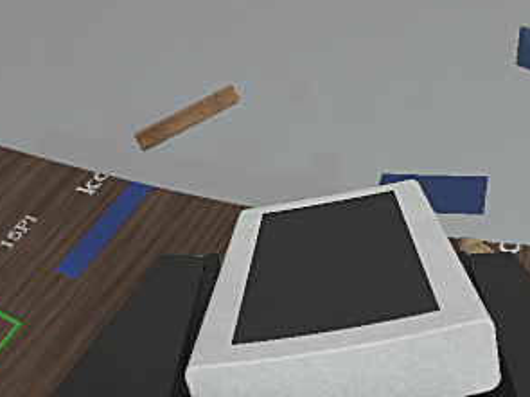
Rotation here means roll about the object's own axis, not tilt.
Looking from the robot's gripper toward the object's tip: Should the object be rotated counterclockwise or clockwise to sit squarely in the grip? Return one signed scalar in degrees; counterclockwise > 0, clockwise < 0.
-11
